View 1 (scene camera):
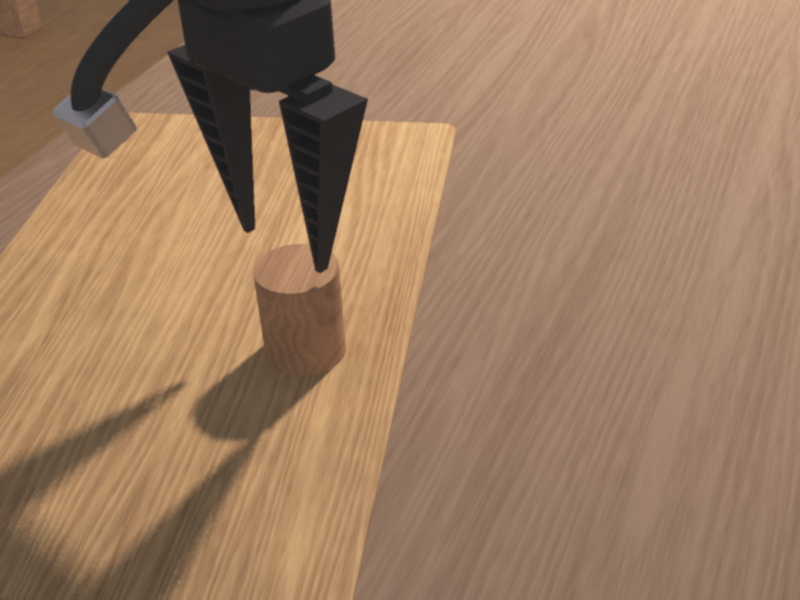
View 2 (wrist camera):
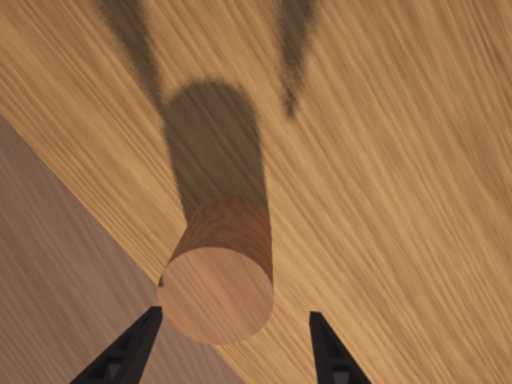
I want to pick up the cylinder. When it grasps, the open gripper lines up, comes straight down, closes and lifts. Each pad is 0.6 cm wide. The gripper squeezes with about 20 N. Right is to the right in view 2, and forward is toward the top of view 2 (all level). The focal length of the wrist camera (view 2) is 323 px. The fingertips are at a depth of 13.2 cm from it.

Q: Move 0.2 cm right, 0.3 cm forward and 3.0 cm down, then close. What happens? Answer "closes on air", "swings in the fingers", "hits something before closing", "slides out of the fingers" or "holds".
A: hits something before closing

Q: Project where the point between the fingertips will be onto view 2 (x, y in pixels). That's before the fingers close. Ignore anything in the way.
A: [244, 267]

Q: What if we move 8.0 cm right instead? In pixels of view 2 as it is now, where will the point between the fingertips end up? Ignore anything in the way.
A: [434, 318]

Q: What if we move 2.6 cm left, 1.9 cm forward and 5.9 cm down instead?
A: [197, 213]
